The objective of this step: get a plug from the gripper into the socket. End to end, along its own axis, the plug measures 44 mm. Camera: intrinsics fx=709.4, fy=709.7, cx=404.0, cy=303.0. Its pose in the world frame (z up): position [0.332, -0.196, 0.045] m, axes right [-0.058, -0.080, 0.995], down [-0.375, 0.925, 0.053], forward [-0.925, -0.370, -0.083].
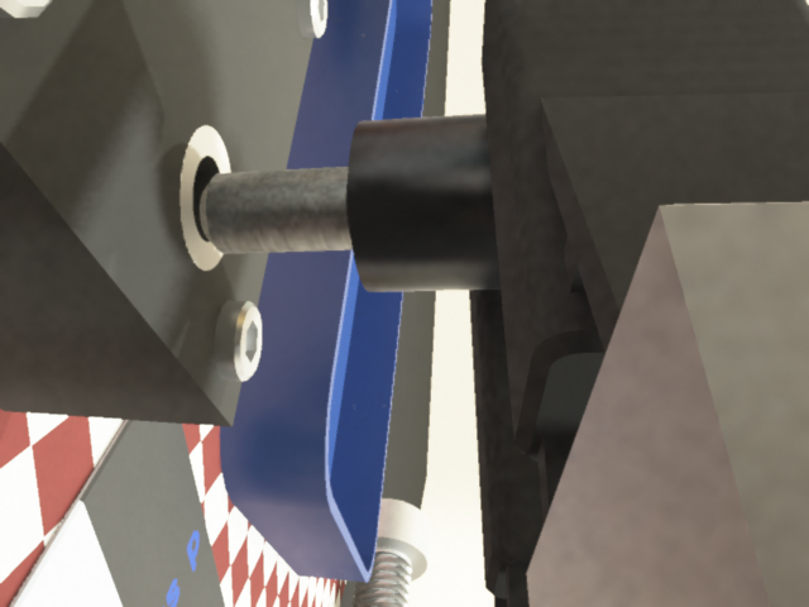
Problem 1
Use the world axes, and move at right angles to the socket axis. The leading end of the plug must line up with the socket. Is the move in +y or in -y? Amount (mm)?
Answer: -y, 2 mm
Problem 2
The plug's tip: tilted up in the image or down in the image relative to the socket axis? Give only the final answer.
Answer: Down
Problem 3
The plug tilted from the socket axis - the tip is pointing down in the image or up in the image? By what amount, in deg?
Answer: Down, 5°
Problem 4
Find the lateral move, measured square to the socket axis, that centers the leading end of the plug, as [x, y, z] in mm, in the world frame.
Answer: [-1.8, -2.2, 0.0]
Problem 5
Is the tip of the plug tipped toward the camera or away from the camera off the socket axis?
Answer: Away
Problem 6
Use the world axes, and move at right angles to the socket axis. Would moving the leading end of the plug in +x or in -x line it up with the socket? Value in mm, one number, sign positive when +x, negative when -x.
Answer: -2
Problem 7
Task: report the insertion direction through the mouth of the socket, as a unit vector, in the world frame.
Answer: [0.00, 0.00, -1.00]
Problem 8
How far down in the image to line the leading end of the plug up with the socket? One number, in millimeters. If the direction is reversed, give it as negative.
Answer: -1
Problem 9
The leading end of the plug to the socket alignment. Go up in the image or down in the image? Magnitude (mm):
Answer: Up, 1 mm
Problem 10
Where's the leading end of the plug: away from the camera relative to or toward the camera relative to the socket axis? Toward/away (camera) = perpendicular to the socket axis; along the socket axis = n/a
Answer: Toward
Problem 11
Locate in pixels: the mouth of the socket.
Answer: [208, 199]
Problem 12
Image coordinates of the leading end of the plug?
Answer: [212, 214]
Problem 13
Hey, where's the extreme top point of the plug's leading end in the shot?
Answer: [210, 186]
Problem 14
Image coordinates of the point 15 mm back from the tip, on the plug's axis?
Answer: [427, 205]
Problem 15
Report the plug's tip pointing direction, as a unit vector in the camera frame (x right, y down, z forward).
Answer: [-0.99, 0.02, 0.16]
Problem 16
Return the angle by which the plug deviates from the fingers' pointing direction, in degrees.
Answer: 86°
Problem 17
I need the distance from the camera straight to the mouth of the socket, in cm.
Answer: 5.4 cm
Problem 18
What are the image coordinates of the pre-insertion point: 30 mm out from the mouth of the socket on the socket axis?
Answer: [630, 216]
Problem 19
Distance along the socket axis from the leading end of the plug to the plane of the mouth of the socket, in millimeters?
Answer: 1 mm
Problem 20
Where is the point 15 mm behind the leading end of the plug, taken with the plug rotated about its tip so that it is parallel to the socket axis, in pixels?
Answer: [429, 223]
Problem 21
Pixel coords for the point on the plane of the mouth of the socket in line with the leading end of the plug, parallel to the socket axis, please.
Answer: [194, 213]
